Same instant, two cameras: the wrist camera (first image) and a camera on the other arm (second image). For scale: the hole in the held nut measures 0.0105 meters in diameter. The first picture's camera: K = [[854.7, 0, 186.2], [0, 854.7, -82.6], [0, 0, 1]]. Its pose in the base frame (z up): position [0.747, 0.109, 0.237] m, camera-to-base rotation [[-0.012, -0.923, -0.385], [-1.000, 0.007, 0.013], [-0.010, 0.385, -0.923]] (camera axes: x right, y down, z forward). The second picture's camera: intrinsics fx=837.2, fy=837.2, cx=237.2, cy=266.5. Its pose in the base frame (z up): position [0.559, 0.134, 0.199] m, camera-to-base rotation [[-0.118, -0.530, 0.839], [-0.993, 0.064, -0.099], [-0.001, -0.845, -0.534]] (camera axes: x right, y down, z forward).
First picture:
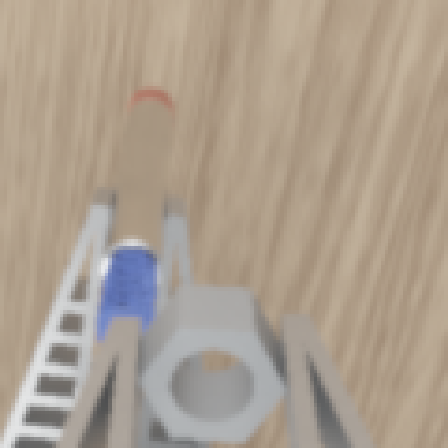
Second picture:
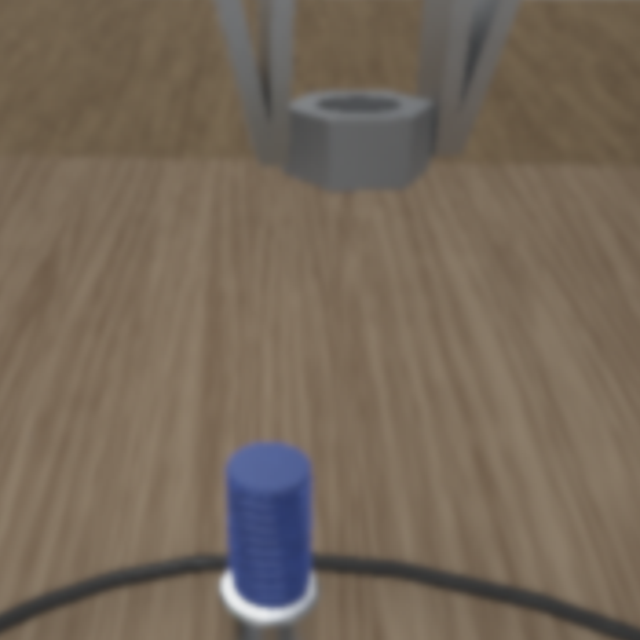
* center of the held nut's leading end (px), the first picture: (211, 337)
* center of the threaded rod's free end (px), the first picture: (124, 333)
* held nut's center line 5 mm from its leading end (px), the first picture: (212, 365)
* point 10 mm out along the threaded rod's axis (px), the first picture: (119, 377)
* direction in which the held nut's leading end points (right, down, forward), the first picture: [0.01, -0.22, 0.98]
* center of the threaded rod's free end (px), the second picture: (268, 465)
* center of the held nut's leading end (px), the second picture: (356, 172)
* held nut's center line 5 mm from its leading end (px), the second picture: (357, 132)
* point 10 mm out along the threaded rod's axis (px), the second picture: (268, 387)
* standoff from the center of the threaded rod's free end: 27.2 mm
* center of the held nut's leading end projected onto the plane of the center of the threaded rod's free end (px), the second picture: (349, 364)
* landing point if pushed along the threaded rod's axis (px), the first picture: (208, 221)
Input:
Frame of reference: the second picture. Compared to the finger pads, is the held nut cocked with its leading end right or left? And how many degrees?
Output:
0°
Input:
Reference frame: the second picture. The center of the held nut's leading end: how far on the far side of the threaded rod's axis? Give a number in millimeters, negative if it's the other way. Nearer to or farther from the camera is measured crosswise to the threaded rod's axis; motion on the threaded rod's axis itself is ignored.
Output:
23.6
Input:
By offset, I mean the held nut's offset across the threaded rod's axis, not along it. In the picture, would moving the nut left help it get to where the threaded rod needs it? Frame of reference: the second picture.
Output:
Yes
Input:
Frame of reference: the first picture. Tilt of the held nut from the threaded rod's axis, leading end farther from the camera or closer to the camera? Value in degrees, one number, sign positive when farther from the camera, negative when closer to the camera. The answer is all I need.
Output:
0
